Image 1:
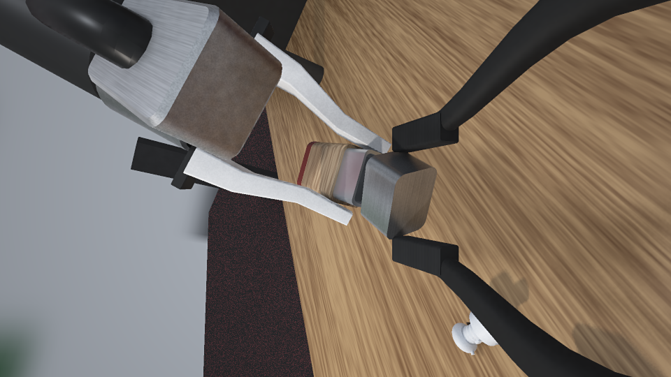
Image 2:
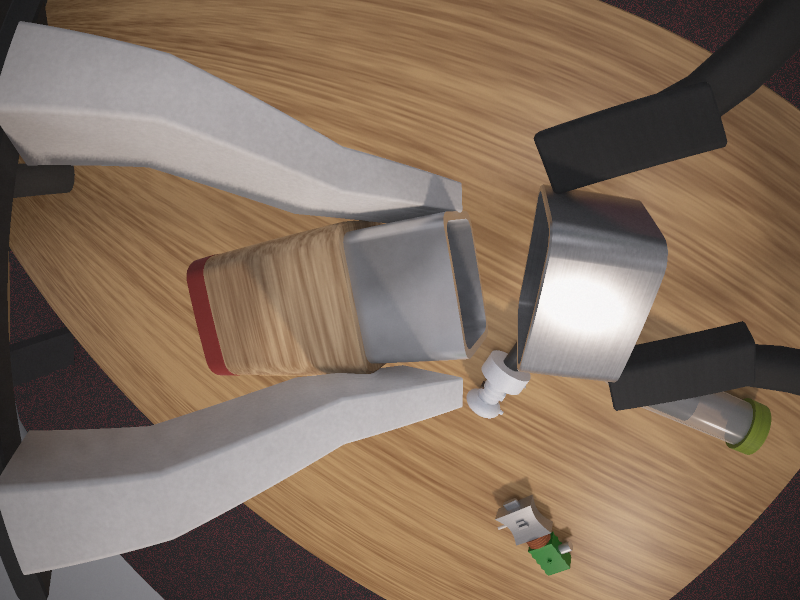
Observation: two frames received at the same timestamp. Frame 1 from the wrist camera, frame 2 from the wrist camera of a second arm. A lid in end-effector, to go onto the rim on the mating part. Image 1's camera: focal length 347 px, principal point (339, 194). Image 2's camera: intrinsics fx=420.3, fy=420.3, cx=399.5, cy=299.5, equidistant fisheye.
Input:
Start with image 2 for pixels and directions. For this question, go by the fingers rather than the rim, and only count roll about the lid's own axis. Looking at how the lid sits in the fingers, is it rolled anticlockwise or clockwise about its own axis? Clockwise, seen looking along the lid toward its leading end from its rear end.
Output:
anticlockwise

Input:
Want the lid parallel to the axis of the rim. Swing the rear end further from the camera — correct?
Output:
no

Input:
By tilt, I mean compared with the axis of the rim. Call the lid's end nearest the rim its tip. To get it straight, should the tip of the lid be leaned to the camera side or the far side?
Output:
Lean it 15° to the far side.

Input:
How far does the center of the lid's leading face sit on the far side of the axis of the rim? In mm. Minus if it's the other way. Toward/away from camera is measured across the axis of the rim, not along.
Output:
-3.8

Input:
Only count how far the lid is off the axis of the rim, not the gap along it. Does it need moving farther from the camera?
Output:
Yes.

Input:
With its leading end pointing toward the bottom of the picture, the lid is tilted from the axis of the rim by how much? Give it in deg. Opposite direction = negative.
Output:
-14

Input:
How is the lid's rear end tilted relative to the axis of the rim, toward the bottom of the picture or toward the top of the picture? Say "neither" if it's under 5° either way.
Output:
down

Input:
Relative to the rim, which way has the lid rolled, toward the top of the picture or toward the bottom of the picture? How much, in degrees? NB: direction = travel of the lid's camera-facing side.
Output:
down, 25°

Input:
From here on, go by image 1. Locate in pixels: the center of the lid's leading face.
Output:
(382, 183)

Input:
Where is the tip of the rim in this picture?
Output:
(374, 181)

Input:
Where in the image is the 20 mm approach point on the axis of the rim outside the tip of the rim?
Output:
(399, 187)

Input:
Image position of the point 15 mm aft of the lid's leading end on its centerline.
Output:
(405, 200)

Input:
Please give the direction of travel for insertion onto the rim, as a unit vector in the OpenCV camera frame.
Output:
[-0.45, -0.15, 0.88]

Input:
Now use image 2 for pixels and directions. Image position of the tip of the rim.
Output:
(468, 280)

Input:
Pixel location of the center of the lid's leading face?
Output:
(531, 278)

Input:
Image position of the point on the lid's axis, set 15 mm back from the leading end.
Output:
(609, 289)

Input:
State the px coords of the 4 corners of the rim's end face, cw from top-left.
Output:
(441, 211), (469, 210), (489, 334), (466, 363)

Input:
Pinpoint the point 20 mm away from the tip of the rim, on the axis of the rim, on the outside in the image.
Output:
(571, 267)

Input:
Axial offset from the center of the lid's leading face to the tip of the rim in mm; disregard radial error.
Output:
12.7 mm

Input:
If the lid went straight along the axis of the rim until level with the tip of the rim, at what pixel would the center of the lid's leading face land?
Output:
(463, 286)

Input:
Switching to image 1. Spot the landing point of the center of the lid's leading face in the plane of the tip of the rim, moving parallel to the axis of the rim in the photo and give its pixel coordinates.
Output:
(367, 180)
